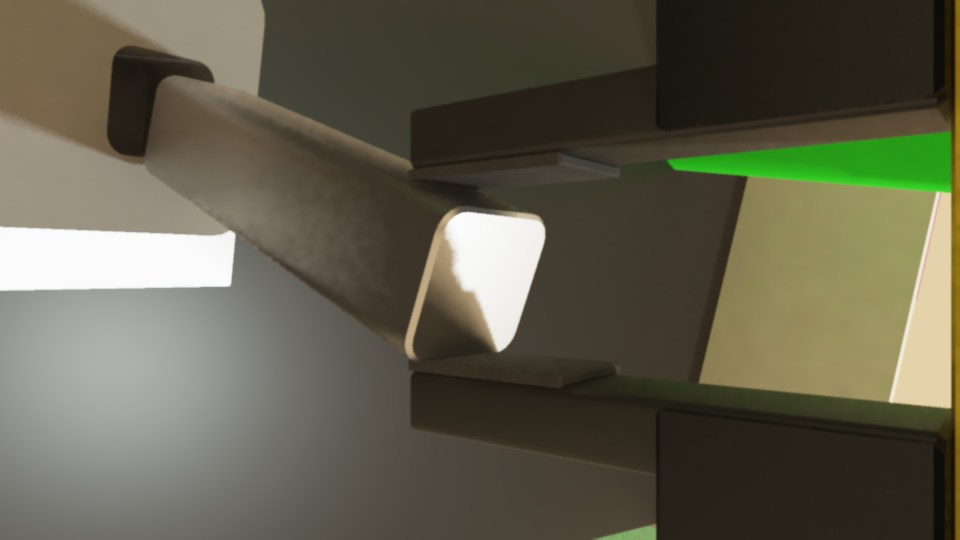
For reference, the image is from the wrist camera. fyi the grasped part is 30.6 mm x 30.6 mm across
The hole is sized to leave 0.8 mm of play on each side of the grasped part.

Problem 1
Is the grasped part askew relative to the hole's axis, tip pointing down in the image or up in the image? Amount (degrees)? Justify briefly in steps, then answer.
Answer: Tip at (200, 132)
50 mm back along its center line: (284, 179)
If it were straight, that would be at (302, 142)
The difference has a component of 37.3 px down in the image
At about 3.9 px/mm, that's 37.3 / 3.9 = 9.6 mm
Its back end leans asin(9.6 / 50) = 11° that way, so its tip points up in the image
Final answer: Up, 11°
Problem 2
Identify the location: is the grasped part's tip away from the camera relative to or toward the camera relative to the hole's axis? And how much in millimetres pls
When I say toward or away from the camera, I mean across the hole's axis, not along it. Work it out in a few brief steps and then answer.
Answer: Tip at (200, 132), hole at (163, 107)
Gap along the axis ≈ 12.1 mm
Pushed straight in, it lands at (180, 130)
Its miss has a component of 16.6 px away from the camera
Scale that way ≈ 3.13 px/mm
Offset = 16.6 / 3.13 = 5.3 mm
Final answer: Away, 5.3 mm
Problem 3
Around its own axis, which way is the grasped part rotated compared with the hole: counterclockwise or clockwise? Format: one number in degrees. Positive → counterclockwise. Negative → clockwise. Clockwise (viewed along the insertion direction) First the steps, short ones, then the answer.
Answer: Across its tip, its midline runs from (191, 178) to (209, 85)
Matched to the hole, that would run from (191, 178) to (209, 85)
So it's rolled about 0°
Final answer: 0
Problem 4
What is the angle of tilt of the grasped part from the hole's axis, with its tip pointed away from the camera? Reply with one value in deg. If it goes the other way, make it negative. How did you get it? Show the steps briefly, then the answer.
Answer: Tip at (200, 132)
50 mm back along its center line: (284, 179)
If it were straight, that would be at (302, 142)
The difference has a component of 14.6 px toward the camera
At about 3.23 px/mm, that's 14.6 / 3.23 = 4.5 mm
Its back end leans asin(4.5 / 50) = 5° that way, so its tip points away from the camera
Final answer: 5
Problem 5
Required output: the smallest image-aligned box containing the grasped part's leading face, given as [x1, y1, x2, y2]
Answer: [143, 74, 253, 183]
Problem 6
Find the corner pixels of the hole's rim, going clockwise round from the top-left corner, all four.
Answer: (113, 40), (216, 65), (207, 166), (105, 153)
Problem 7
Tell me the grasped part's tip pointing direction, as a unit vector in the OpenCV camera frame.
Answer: [-0.68, -0.36, 0.64]
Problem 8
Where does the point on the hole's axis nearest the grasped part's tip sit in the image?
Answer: (183, 108)
